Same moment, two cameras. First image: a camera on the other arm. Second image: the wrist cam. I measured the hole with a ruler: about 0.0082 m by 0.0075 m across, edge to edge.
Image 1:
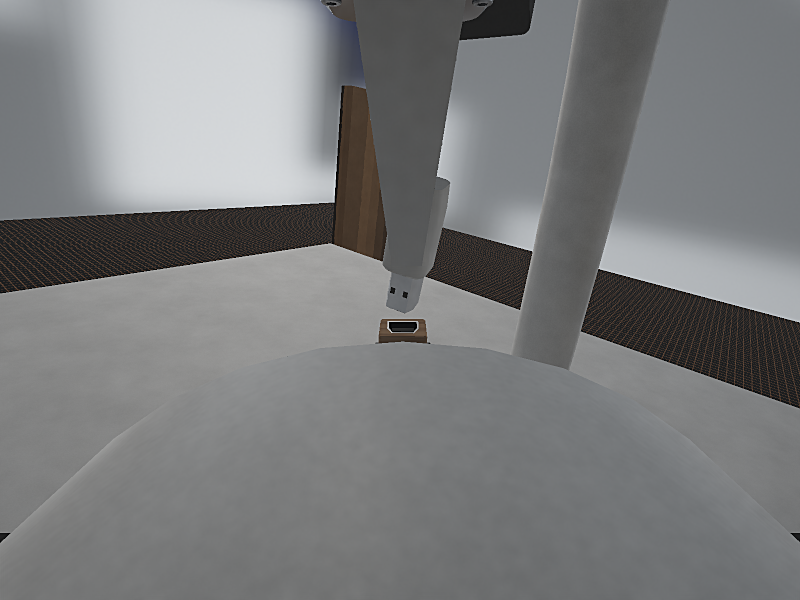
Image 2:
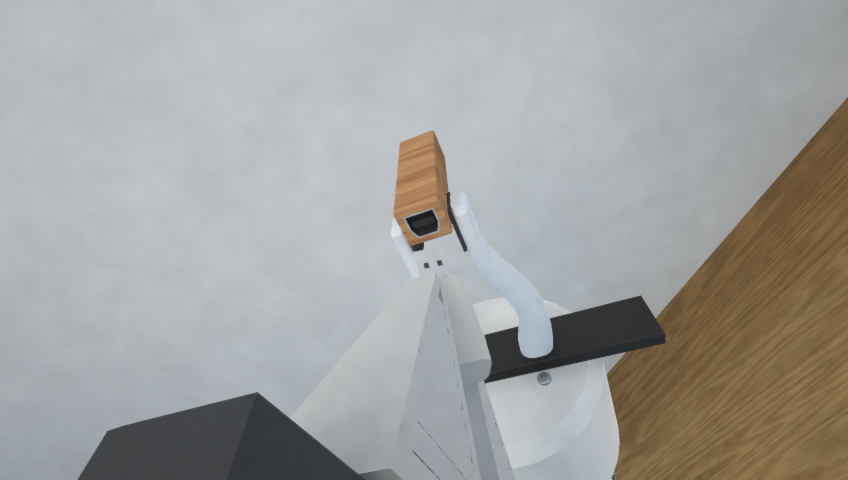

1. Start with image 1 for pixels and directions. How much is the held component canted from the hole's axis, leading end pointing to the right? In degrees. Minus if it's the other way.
-10

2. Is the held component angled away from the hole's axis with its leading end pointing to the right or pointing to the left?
Left

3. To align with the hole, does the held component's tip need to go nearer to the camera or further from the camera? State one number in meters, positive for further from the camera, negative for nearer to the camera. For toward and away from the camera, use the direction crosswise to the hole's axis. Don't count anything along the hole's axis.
0.0049

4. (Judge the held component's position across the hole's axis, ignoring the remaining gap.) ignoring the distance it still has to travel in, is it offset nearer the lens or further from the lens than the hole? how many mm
nearer the lens, 4.9 mm

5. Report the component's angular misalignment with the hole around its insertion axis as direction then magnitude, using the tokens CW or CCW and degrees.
CW 20

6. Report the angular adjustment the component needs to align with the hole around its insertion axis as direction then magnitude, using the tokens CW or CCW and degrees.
CCW 20

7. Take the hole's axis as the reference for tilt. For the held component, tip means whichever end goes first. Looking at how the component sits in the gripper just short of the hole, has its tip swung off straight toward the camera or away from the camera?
Its tip has swung 12° away from the camera.

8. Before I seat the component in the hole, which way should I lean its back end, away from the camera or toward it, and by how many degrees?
Away from the camera, by 12 degrees.

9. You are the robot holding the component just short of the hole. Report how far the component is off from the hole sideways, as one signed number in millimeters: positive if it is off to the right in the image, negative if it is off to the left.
-0.8 mm

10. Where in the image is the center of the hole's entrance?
x=402, y=327

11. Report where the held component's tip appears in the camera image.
x=400, y=304

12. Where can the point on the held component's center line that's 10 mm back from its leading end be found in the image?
x=406, y=272

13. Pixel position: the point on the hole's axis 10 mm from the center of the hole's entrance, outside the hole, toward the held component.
x=403, y=295

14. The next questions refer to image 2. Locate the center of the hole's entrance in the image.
x=423, y=223

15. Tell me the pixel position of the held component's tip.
x=427, y=257

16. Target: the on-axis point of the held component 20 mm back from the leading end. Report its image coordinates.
x=448, y=317

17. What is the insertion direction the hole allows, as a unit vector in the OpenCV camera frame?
[-0.01, -0.62, 0.78]

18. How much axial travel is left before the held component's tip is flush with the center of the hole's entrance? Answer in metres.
0.0090 m

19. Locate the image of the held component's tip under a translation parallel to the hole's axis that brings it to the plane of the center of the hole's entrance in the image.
x=427, y=237

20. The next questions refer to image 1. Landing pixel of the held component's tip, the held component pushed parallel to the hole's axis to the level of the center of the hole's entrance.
x=400, y=334

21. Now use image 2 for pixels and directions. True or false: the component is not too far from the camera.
False

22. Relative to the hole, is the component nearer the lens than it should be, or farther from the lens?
Farther

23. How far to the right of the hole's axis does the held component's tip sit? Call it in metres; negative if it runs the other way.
0.0011

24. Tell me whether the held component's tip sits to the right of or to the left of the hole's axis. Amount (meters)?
0.0011 m right

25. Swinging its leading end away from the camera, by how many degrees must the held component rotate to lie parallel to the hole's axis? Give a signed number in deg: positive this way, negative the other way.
7
